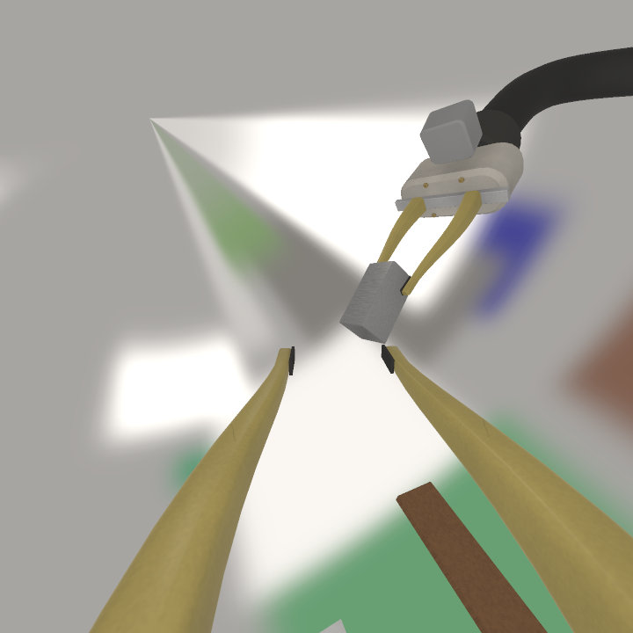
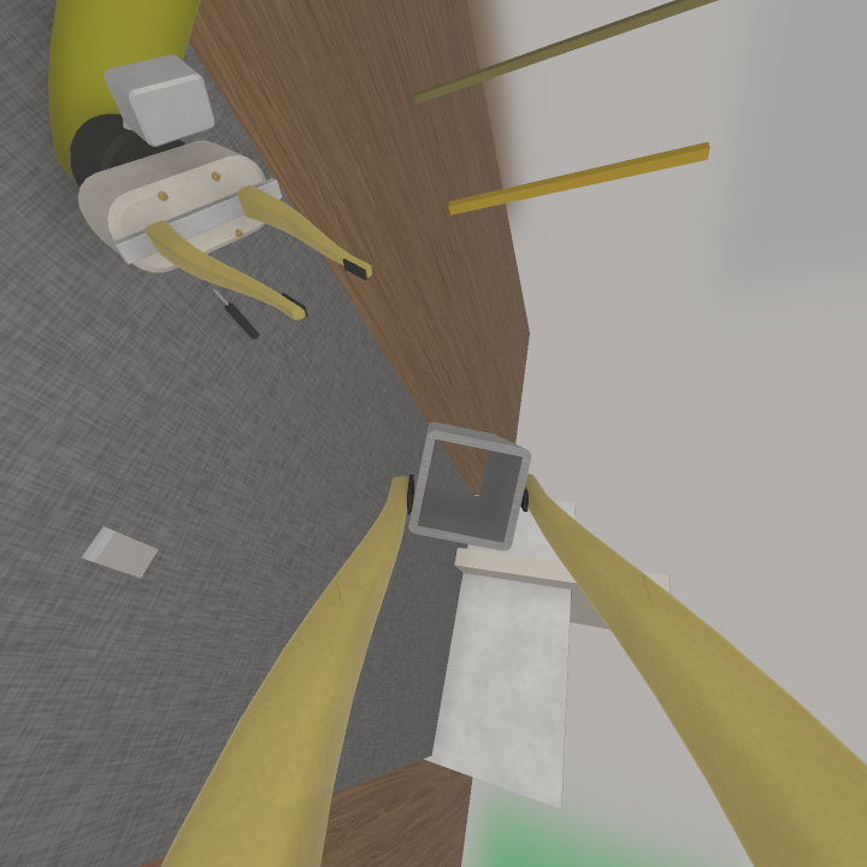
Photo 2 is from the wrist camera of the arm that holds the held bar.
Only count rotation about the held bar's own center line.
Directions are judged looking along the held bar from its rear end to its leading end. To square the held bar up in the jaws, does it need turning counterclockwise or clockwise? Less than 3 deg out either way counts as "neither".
counterclockwise
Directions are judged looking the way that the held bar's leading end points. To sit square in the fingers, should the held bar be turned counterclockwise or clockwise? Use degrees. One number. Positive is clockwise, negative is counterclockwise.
-13
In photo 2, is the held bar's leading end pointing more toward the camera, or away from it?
away
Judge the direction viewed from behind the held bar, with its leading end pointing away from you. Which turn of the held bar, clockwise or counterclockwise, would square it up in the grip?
counterclockwise
